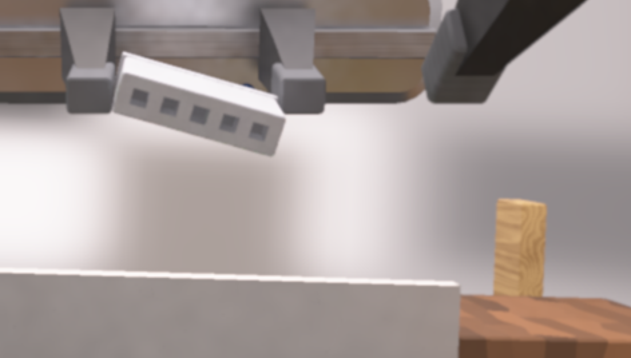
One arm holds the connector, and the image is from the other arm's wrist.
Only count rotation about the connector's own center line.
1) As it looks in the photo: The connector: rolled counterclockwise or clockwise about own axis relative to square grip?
Clockwise
